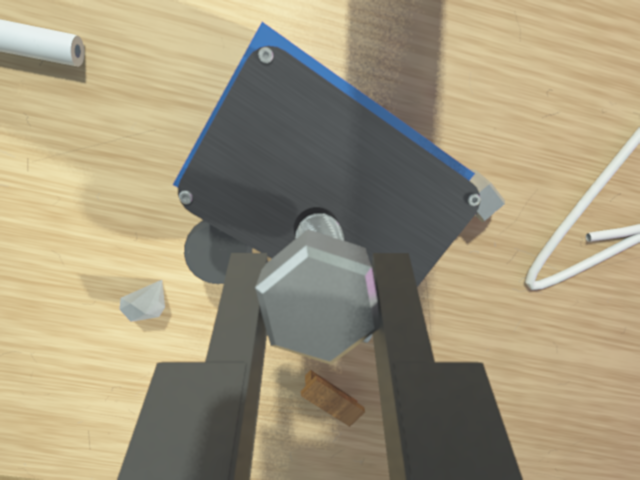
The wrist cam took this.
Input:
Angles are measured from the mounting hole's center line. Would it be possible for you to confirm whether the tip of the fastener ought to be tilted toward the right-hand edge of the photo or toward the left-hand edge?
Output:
It ought to be tilted toward the left-hand edge.
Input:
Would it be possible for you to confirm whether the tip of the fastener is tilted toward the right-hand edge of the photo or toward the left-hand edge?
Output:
It is tilted toward the right-hand edge.
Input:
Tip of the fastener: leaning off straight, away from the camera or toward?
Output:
Away
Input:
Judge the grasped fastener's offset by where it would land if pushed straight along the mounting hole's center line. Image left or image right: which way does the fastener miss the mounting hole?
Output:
Image right
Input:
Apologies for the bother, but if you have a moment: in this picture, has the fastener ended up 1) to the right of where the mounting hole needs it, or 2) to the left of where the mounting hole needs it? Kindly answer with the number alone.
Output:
1
